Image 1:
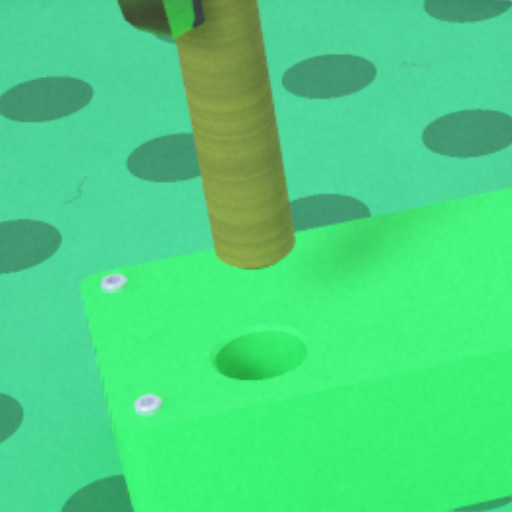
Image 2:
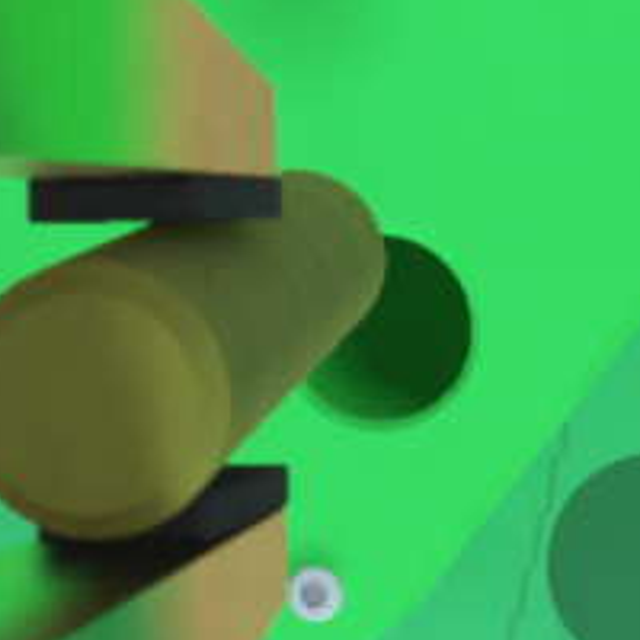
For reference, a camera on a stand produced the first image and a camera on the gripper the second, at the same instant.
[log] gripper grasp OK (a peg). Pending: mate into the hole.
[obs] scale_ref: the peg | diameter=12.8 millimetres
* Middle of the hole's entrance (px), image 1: (260, 352)
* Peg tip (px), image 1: (256, 250)
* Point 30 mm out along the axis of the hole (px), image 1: (230, 189)
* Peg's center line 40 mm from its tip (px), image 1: (219, 36)
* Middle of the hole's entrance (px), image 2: (377, 328)
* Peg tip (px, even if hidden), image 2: (299, 256)
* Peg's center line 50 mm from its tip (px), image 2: (183, 336)
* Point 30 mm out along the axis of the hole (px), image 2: (296, 346)
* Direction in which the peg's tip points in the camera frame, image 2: [0.10, -0.10, 0.99]
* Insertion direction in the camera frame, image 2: [0.18, -0.03, 0.98]
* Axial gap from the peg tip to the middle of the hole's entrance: 15.0 mm
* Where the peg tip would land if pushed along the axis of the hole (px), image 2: (340, 253)
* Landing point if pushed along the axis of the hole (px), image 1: (270, 329)

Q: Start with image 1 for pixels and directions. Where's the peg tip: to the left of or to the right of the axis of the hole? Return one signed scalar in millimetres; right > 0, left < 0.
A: 2.2

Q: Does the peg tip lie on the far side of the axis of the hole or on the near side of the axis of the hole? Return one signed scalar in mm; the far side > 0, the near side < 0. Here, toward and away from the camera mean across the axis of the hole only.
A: 6.2

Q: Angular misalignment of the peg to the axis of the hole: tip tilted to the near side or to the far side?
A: Far side

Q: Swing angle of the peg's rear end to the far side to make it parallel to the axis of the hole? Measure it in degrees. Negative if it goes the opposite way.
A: 6.3

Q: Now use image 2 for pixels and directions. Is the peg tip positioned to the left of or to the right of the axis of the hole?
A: Left

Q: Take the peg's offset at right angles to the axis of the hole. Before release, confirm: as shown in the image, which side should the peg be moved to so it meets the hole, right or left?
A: Right

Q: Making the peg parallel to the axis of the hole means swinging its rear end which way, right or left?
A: Left

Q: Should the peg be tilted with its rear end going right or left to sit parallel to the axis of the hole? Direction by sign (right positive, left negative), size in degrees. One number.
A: -4.9
